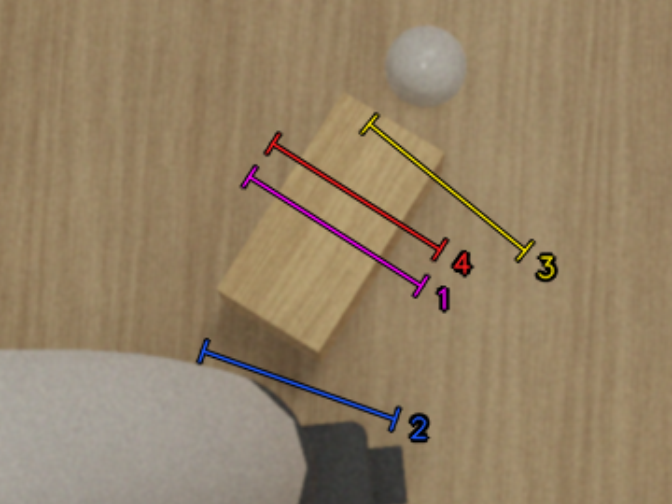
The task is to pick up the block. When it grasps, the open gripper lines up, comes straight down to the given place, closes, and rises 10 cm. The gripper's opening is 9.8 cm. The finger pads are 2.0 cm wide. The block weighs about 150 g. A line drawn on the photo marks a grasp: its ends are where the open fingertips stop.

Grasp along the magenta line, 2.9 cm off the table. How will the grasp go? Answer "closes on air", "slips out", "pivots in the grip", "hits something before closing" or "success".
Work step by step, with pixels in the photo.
Open fingertips: (249, 176) and (421, 286)
Way in: clear.
The fingers overlap it by 1.0 cm from their tips.
Width at the pads: 5.6 cm
Once gripped, the pads press on it head-on.
Weight: about 150 g
Center of mass: (332, 229), 0.2 cm horizontally from the middle of where it's gripped
The pads can hold that.
Answer: success
